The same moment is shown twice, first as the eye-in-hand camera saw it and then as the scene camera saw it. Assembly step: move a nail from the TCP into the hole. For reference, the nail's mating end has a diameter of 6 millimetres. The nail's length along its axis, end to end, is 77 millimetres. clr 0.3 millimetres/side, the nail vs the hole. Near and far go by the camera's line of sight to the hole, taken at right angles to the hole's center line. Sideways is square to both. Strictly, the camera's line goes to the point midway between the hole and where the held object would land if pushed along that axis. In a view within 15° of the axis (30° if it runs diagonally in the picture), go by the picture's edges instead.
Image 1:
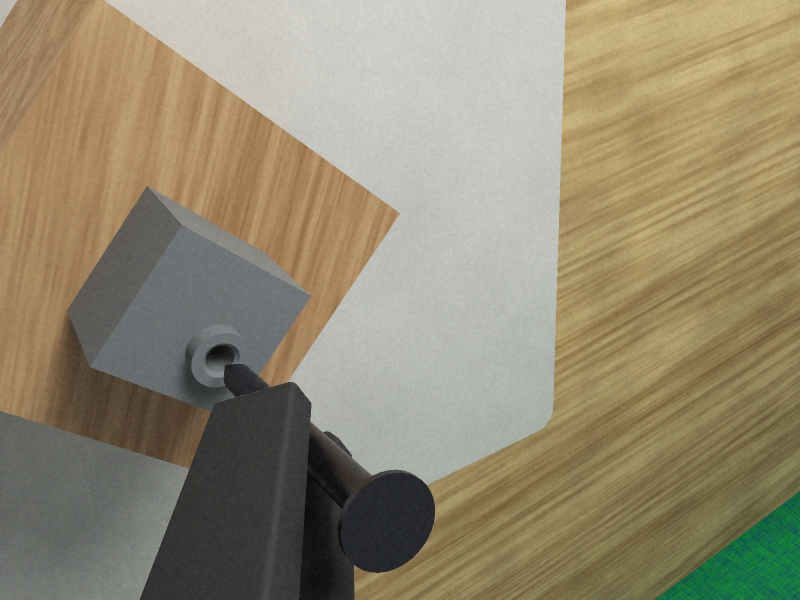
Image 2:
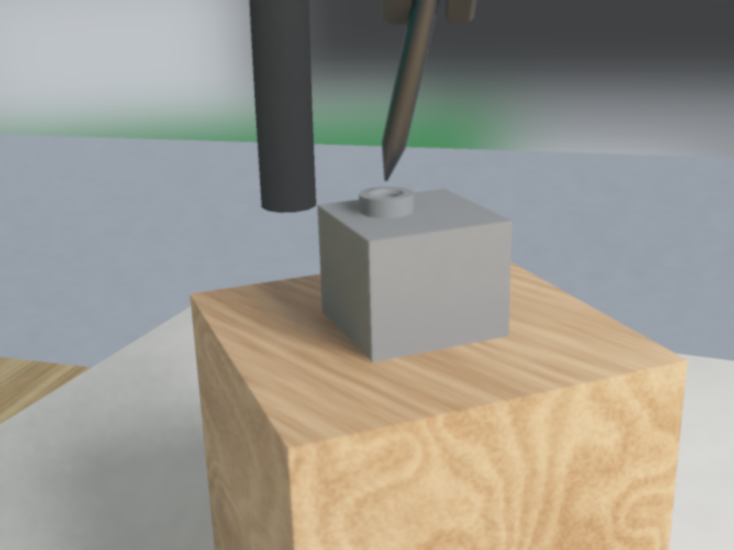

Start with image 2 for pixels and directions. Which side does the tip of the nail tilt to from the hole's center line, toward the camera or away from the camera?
Away

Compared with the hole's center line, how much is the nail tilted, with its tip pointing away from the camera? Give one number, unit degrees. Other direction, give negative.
5

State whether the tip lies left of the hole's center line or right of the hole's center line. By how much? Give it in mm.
0.0 mm

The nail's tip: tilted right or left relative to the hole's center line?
Left

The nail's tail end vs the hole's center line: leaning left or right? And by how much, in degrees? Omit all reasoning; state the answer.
Right, 13°

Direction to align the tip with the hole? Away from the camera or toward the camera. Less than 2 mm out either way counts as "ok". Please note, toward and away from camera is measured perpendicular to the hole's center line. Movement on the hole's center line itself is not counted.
ok
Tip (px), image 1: (226, 366)
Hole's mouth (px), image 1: (221, 360)
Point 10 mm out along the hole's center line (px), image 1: (237, 382)
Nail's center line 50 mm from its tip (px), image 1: (311, 448)
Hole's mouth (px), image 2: (386, 192)
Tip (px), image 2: (385, 180)
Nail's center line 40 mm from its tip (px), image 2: (423, 11)
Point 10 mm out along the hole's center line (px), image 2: (385, 151)
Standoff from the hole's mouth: 3.0 mm
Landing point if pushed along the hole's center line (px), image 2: (386, 193)
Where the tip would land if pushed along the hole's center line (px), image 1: (222, 360)

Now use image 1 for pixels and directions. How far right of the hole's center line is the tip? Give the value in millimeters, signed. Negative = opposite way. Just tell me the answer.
0.1
